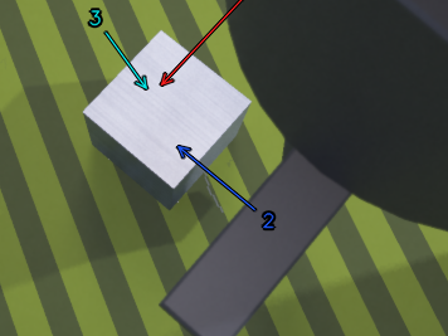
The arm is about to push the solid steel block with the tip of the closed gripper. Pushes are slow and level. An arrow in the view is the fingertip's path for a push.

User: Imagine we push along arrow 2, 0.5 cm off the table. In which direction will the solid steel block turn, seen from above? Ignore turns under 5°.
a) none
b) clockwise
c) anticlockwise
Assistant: a
